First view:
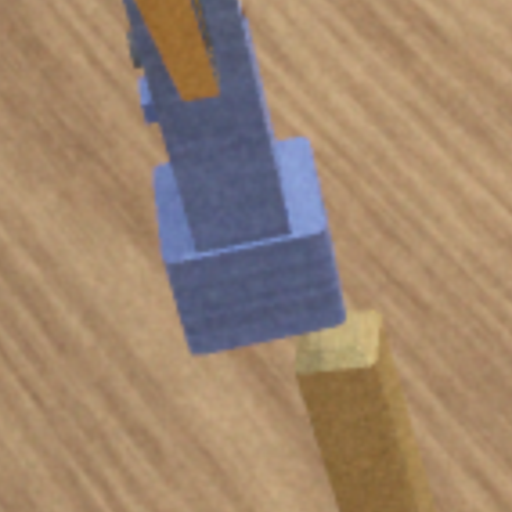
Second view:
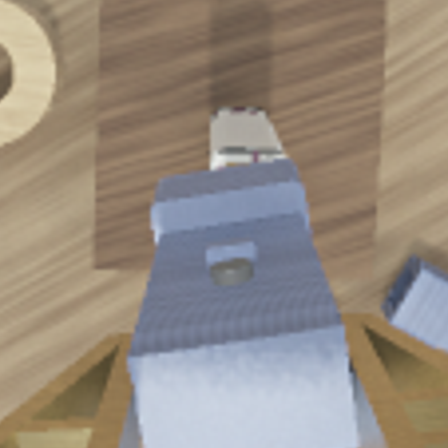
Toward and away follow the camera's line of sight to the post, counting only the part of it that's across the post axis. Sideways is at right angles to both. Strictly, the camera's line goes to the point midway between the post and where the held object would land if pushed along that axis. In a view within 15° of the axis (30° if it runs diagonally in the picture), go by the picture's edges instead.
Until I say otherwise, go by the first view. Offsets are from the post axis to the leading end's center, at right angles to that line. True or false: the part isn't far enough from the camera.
True
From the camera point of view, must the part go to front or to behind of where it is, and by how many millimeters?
To behind, 2.6 mm
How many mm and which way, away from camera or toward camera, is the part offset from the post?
2.6 mm toward the camera.
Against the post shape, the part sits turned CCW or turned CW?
CCW
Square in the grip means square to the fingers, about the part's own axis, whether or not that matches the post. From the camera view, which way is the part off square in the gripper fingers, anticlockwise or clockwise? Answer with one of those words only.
anticlockwise
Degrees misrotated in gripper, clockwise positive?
-4°
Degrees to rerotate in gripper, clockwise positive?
+4°
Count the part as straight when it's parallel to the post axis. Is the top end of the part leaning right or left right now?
Right
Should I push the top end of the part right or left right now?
Left
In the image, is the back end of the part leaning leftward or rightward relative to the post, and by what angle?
Rightward, 2°
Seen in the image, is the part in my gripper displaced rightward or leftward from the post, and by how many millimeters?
Leftward, 6.9 mm
